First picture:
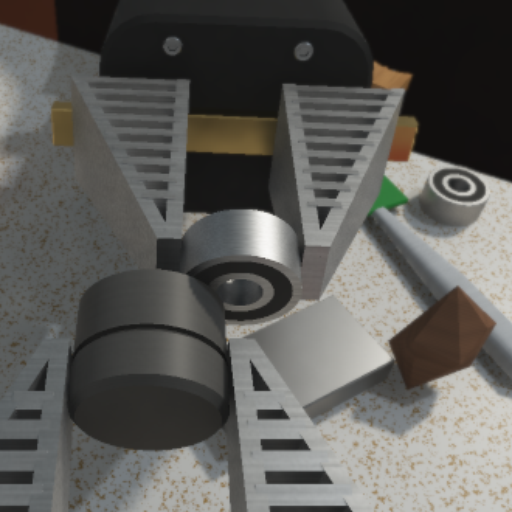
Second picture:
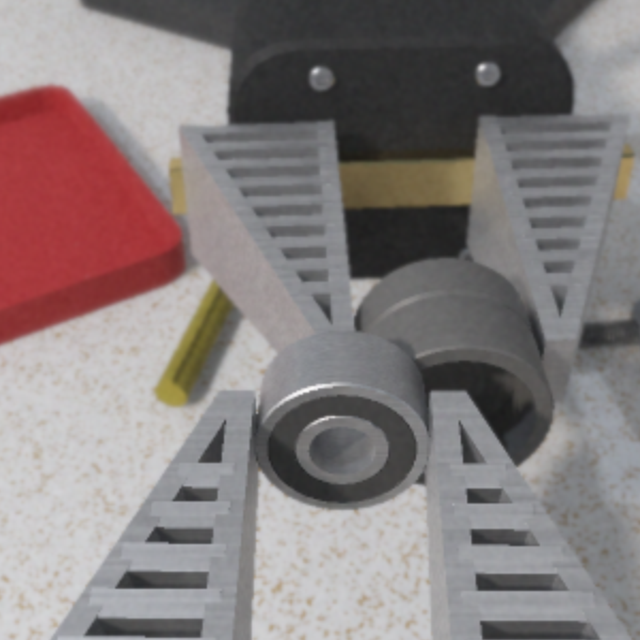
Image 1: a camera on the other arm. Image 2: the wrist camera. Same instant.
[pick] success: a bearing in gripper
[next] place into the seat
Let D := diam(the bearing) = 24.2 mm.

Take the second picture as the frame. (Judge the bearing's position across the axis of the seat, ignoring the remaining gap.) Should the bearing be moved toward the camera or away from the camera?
away from the camera

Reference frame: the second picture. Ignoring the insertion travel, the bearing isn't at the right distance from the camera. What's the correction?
Move it farther from the camera.

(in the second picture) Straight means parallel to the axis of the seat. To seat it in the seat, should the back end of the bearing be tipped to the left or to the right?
right

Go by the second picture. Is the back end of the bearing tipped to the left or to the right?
left

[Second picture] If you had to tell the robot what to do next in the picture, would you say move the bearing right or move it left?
I'd say move it right.

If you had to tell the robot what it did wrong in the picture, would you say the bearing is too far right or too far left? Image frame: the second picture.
I'd say it's too far left.
